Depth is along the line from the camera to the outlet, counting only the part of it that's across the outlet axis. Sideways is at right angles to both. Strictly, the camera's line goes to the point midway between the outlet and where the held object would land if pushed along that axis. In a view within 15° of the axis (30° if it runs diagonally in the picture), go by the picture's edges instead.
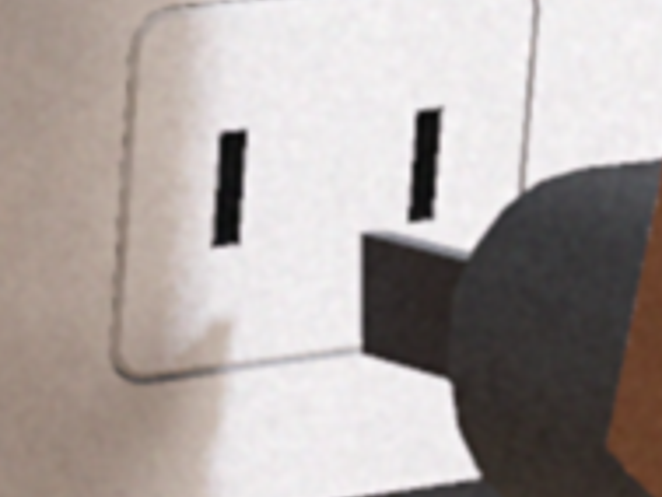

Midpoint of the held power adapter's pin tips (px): [472, 278]
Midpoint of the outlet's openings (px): [328, 176]
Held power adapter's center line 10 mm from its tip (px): [590, 309]
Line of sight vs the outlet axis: 38.1°
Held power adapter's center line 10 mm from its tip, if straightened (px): [589, 342]
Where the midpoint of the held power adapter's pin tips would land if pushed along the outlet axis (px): [260, 161]
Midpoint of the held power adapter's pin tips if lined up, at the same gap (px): [543, 293]

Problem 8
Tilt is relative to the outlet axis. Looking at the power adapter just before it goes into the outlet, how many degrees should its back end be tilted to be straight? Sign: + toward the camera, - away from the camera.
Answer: -4.8°

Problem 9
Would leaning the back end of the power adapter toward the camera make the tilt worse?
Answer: Yes

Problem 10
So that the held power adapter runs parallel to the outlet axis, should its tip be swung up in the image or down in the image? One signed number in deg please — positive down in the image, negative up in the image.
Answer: -8.2

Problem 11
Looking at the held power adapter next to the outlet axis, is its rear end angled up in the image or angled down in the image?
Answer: Up

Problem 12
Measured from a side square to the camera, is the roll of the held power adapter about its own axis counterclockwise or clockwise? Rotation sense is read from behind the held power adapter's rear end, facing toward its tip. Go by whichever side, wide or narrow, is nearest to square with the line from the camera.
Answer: Counterclockwise

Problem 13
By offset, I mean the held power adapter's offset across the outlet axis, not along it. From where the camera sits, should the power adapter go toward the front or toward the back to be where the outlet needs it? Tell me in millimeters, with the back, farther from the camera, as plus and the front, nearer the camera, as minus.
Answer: +5 mm

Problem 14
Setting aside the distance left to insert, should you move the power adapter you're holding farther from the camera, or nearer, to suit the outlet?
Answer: Farther
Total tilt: 9.5°
